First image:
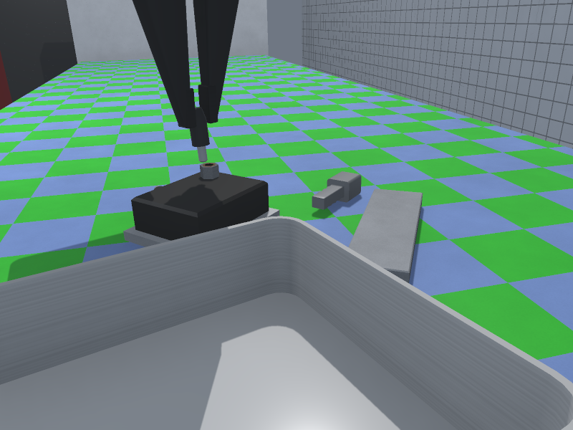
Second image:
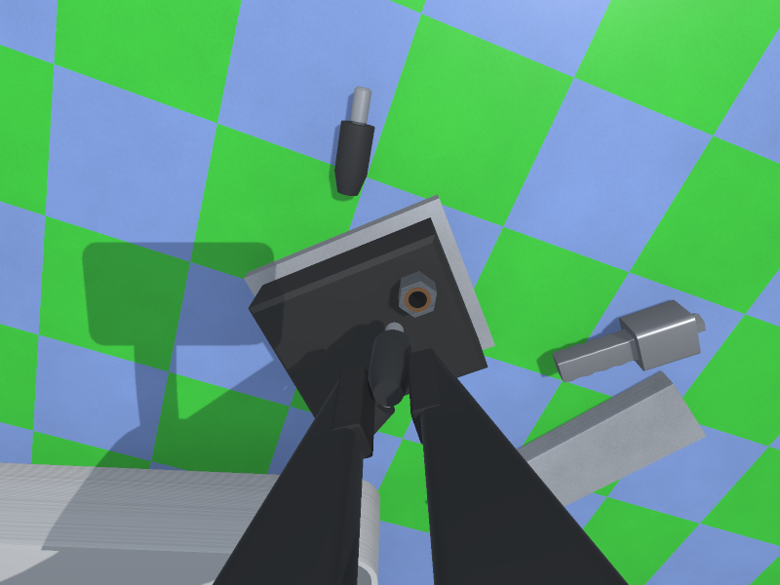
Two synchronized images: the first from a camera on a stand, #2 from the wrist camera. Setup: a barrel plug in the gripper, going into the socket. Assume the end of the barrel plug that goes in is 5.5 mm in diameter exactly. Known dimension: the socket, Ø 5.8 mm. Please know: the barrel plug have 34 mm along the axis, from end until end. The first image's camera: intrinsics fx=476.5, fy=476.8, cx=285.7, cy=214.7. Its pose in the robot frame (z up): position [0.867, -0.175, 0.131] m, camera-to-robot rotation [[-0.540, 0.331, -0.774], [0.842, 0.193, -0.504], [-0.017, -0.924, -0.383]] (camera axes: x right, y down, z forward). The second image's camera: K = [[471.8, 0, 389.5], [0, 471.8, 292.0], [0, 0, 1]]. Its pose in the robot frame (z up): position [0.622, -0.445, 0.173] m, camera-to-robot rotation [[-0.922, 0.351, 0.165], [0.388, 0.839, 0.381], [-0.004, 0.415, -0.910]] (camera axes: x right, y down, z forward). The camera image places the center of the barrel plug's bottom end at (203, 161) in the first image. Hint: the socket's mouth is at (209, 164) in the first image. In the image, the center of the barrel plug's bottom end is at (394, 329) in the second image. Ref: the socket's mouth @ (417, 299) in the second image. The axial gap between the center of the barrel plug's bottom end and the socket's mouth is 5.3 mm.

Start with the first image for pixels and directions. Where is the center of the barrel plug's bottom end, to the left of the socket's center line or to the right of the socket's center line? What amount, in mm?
left, 3.4 mm

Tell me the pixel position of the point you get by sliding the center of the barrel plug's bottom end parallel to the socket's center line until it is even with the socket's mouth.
(204, 169)

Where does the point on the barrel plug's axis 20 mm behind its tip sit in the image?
(198, 130)

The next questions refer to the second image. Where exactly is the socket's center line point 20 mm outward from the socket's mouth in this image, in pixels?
(421, 331)

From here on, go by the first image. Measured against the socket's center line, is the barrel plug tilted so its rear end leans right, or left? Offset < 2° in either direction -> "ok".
left

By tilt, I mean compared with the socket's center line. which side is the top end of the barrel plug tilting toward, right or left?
left

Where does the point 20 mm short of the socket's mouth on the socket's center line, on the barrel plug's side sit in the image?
(206, 135)

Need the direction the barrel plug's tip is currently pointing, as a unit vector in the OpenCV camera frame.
[0.08, 0.92, 0.38]

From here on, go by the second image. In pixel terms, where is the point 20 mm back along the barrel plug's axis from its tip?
(391, 363)

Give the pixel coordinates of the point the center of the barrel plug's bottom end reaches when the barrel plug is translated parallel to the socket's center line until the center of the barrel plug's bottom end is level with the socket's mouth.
(394, 321)

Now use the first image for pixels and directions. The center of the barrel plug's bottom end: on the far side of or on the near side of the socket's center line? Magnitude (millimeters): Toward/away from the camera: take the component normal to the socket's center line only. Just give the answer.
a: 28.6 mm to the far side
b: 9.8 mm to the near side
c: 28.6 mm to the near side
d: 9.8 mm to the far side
b

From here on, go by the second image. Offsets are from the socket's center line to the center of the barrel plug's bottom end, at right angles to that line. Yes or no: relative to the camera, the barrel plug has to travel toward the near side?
Yes

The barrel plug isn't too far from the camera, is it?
Yes, it is.
